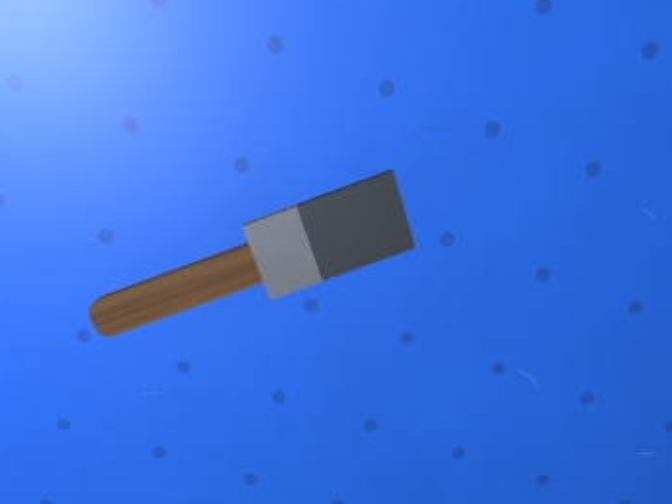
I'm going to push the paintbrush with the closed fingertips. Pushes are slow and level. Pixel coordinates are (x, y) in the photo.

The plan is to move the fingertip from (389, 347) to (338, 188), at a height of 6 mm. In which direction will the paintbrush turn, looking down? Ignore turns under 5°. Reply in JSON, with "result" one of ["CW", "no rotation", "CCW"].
{"result": "CCW"}
